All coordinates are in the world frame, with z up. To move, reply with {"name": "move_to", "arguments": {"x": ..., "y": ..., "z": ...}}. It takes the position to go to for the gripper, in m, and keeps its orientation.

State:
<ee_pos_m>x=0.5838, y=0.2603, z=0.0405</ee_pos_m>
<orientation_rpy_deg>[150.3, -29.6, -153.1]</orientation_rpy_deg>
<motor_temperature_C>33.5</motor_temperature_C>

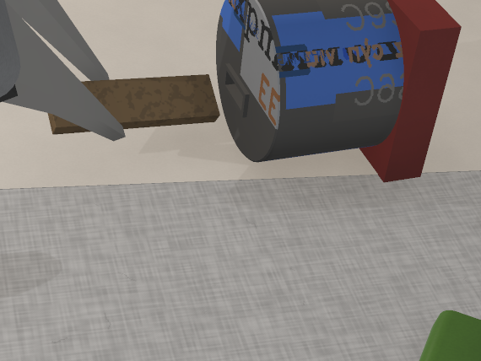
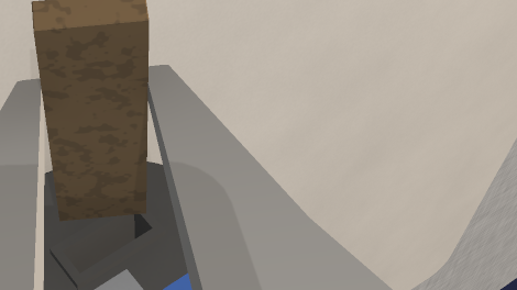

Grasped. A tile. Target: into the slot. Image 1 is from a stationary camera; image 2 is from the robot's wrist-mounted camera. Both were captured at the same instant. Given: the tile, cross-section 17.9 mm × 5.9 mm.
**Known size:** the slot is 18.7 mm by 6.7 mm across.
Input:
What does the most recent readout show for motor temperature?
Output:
33.5 C
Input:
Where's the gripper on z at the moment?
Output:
0.0405
